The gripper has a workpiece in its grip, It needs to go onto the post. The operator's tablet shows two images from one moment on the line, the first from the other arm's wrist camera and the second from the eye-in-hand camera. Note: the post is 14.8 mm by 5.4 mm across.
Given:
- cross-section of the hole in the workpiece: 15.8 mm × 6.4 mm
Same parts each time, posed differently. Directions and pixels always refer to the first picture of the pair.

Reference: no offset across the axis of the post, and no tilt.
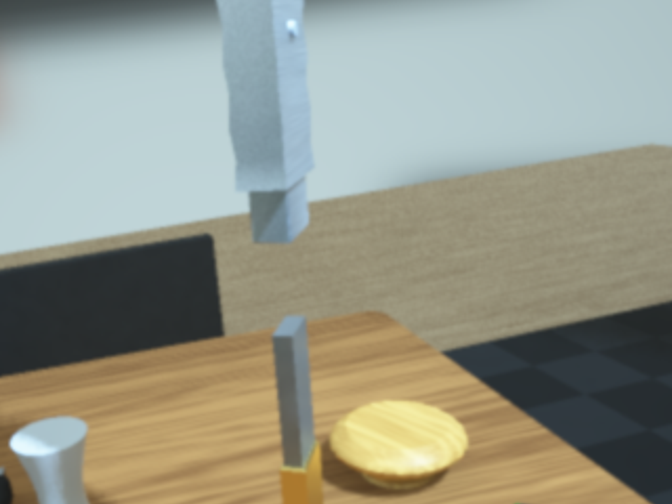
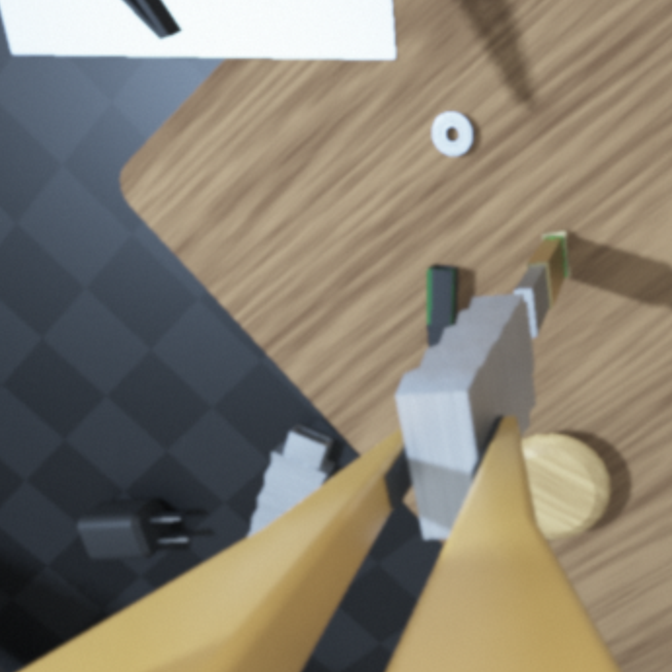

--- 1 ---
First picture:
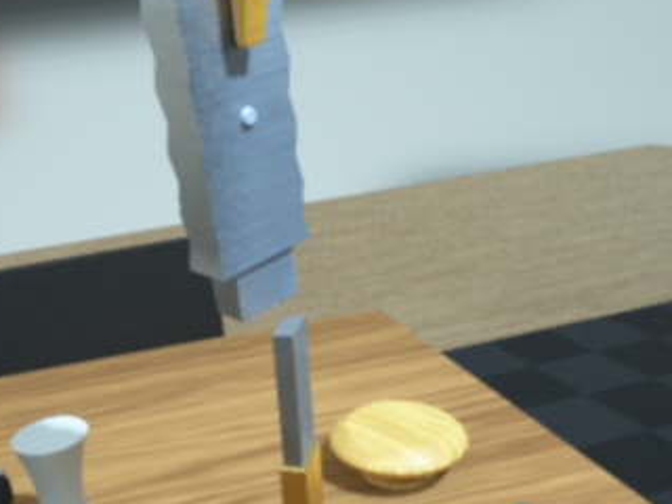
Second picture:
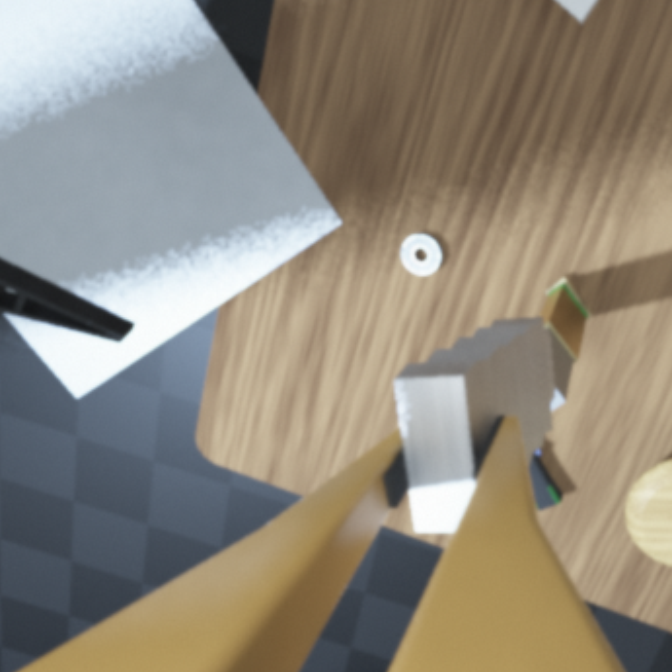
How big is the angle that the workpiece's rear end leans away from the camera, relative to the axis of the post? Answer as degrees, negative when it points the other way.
-8
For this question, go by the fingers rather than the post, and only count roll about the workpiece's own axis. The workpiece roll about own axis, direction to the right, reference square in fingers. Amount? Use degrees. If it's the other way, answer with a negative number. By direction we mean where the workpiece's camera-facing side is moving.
0
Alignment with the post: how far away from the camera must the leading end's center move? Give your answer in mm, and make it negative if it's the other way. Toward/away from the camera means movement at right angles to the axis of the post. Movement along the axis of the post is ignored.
6.4
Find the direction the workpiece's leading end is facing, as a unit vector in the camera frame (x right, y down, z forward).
[0.17, 0.87, 0.46]

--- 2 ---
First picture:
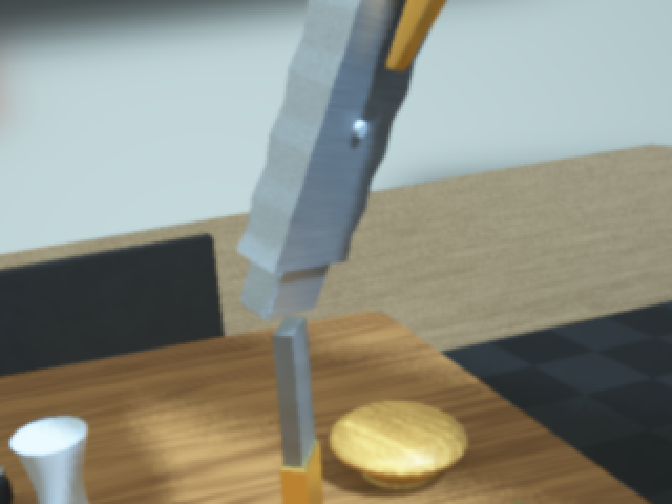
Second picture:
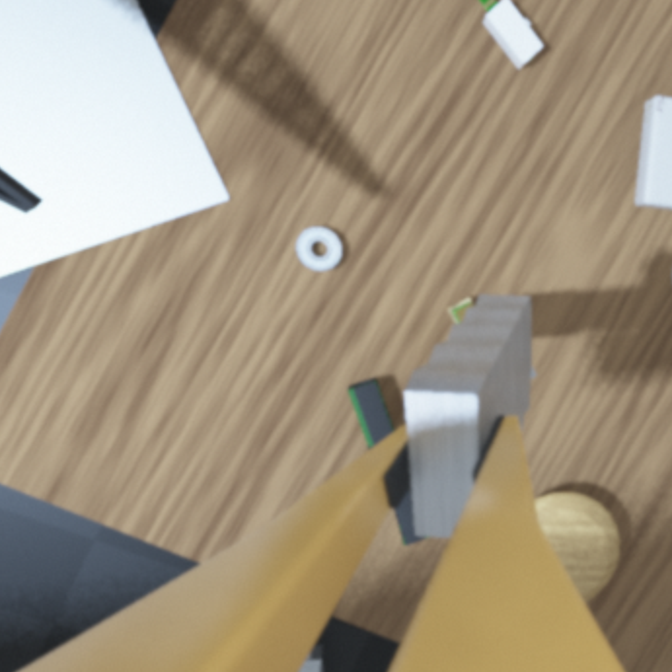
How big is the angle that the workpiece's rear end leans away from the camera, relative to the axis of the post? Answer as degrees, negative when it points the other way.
-6
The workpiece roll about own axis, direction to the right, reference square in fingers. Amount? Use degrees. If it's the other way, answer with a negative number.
-7
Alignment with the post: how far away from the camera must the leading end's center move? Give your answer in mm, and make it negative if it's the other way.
6.6
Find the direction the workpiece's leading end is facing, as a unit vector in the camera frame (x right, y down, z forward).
[-0.24, 0.86, 0.44]

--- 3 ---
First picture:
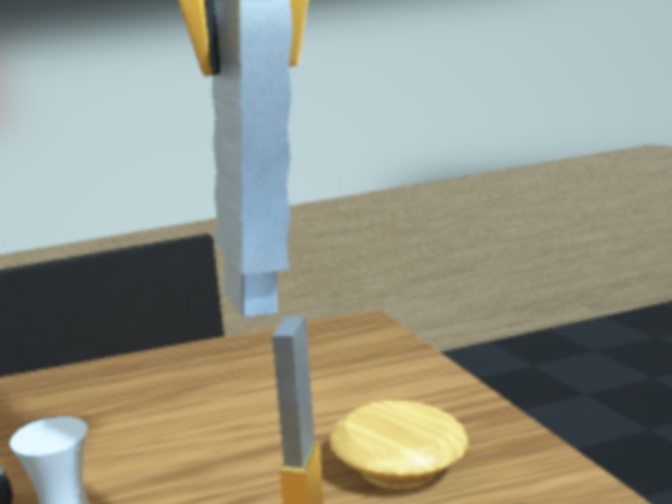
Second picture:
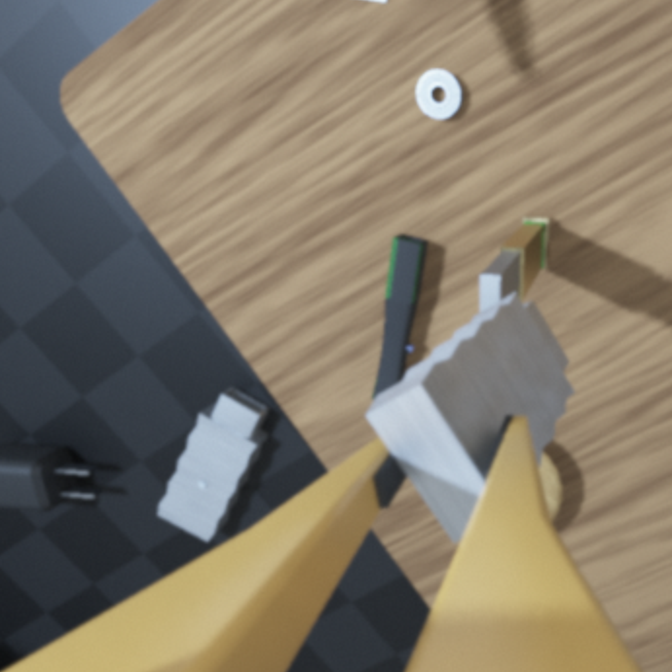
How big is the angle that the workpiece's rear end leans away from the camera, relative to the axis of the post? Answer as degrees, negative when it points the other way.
-2
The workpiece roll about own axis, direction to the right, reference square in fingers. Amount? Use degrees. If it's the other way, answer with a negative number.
26
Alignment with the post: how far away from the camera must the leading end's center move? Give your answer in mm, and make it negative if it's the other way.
-12.0
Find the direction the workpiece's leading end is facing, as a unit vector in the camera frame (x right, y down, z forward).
[0.03, 0.93, 0.38]

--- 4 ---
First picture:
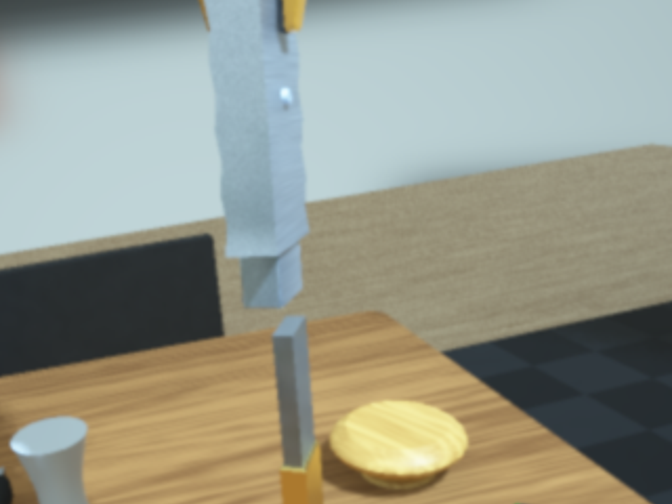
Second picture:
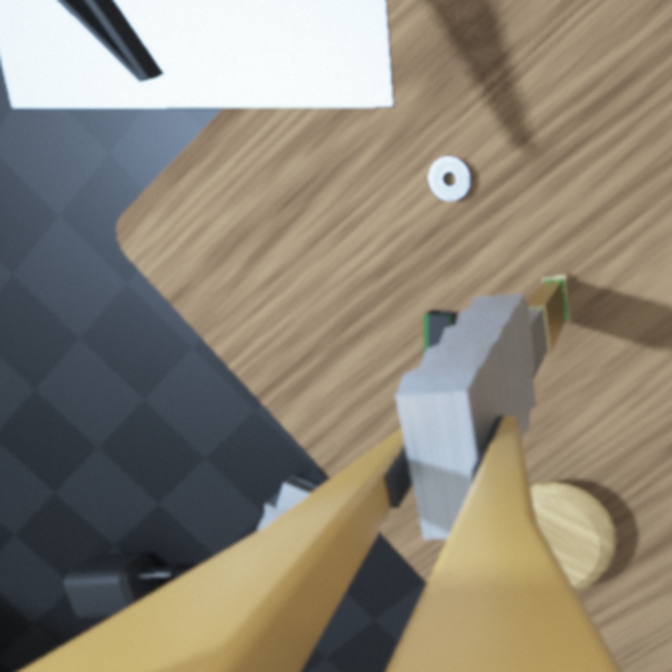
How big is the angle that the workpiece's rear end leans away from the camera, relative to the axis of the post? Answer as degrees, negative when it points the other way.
4
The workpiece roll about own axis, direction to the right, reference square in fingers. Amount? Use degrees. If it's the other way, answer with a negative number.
0
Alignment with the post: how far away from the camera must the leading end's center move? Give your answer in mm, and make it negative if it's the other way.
7.9
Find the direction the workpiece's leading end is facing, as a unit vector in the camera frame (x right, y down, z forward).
[0.10, 0.96, 0.28]
